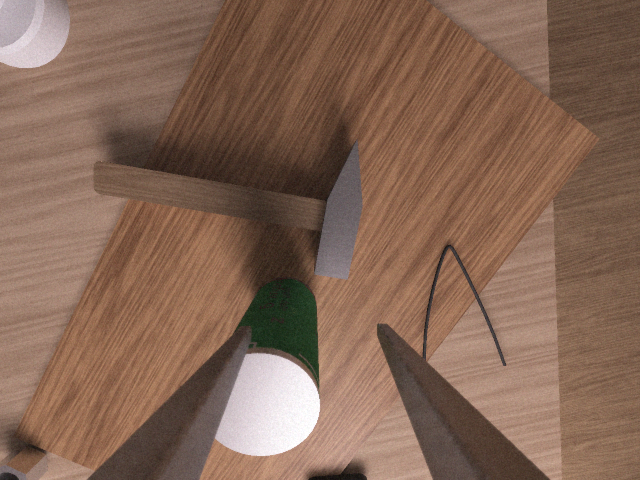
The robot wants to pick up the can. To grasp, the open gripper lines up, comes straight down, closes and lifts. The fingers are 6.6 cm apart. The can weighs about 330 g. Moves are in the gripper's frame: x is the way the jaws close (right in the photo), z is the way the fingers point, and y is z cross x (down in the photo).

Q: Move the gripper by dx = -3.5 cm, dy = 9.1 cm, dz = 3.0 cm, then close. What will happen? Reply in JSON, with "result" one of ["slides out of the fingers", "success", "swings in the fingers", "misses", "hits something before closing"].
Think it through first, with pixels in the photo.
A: Open fingertips: (219, 425) and (312, 423)
Their height above the table: 9.1 cm
Way in: clear.
Between the pads: nothing. They close 0.9 cm to the side of it.
Answer: {"result": "misses"}

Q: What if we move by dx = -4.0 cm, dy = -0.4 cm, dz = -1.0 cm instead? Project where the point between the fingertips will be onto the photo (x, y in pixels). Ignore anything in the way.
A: (231, 335)

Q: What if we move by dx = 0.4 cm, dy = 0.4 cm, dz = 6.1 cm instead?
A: (319, 291)
